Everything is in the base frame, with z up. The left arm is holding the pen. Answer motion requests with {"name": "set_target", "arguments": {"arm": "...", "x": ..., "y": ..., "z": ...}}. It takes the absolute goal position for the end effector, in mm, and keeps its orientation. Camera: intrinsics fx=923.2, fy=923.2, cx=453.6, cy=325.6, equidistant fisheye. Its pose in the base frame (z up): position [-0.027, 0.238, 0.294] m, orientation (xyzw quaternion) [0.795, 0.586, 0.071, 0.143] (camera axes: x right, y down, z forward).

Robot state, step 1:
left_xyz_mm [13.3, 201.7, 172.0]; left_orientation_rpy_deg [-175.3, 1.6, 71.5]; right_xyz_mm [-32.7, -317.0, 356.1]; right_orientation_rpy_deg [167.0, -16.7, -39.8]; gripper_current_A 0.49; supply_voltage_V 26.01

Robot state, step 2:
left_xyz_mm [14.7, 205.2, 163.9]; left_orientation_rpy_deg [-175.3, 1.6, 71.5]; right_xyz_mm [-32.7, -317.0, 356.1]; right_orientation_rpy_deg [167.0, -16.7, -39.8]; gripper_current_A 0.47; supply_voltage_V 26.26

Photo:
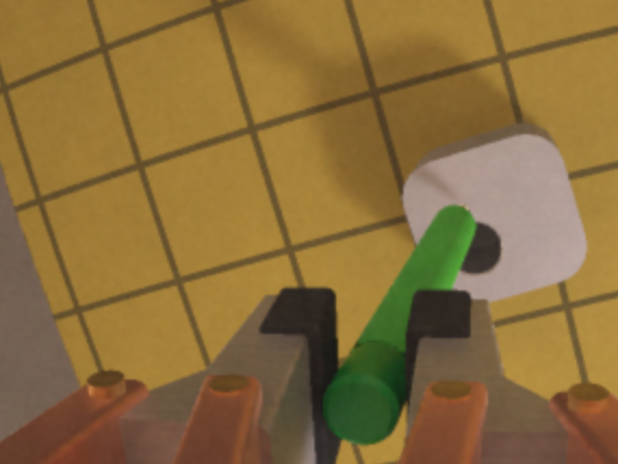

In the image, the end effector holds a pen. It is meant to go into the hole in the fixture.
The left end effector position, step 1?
[13.3, 201.7, 172.0]

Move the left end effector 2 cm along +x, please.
{"name": "set_target", "arguments": {"arm": "left", "x": 34.7, "y": 205.2, "z": 163.9}}

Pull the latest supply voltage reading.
26.26 V
